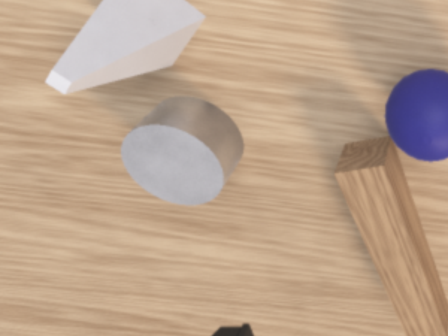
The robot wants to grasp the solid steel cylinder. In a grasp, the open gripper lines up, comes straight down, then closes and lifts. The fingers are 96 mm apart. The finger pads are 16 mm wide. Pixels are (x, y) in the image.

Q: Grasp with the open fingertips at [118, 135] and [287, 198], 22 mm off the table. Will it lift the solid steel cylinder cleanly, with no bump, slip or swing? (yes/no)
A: yes
